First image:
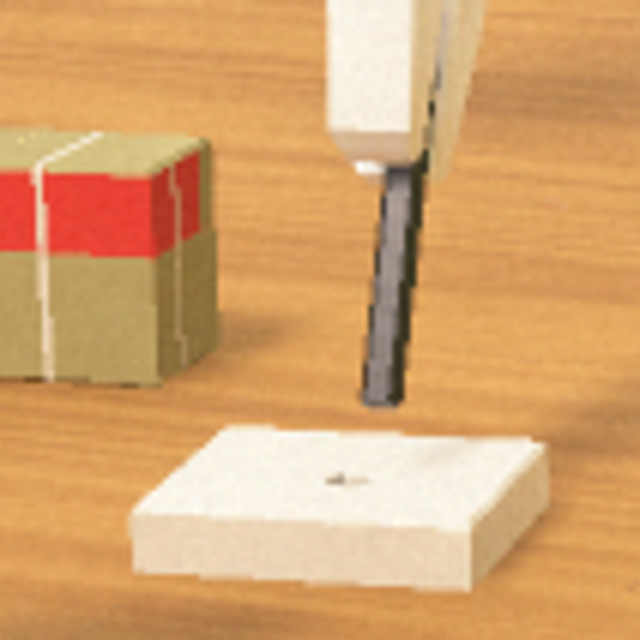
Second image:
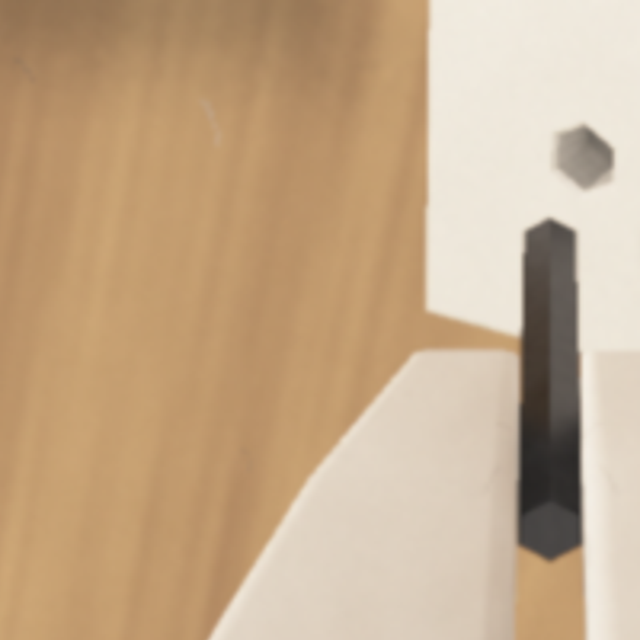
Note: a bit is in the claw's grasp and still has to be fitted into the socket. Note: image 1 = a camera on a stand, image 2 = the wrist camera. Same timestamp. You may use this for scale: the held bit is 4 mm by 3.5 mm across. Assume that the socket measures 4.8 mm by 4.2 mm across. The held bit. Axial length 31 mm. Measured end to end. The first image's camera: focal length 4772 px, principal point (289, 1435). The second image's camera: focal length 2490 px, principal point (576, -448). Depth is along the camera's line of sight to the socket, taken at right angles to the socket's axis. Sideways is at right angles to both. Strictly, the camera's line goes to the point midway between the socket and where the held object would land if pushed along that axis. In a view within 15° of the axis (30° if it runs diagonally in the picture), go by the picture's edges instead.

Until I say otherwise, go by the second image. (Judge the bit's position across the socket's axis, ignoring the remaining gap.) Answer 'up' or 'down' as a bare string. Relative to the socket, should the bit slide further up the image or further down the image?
up
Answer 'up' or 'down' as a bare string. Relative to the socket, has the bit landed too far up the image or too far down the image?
down
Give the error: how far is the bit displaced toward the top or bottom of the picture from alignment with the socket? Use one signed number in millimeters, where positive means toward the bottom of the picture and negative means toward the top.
+2.5 mm
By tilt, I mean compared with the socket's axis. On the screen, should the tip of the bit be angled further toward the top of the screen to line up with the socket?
No
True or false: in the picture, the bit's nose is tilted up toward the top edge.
True
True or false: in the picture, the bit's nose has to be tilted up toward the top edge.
False
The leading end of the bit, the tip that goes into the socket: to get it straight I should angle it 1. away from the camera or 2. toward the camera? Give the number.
2
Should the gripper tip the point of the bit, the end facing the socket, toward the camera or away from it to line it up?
Toward the camera
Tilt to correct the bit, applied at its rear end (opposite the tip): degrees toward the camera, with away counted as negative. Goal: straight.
-19°
